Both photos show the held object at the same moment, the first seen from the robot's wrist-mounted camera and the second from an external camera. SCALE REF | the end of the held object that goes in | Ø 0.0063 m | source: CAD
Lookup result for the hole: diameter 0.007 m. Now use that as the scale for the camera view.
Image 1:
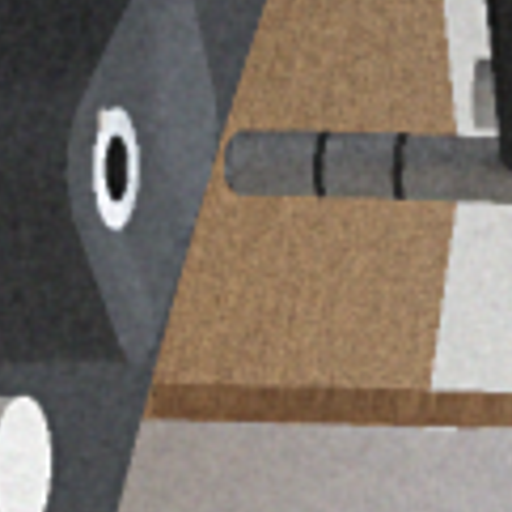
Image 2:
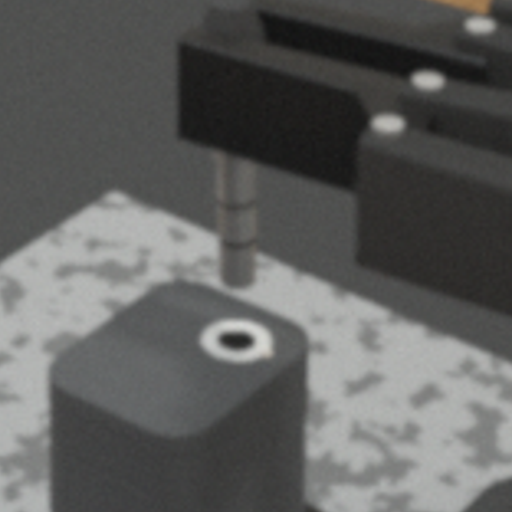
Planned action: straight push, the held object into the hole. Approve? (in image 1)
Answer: Yes. It's lined up and straight, so slide it straight in.
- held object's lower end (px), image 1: (229, 162)
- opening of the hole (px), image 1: (116, 168)
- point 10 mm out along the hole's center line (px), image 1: (211, 166)
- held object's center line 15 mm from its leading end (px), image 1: (381, 165)
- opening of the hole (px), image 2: (236, 340)
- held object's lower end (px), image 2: (238, 284)
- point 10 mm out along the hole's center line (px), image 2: (237, 292)
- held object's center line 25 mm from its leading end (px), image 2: (234, 157)
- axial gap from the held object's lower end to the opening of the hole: 12 mm
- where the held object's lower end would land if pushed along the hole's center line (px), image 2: (237, 341)
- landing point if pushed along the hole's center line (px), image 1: (116, 165)
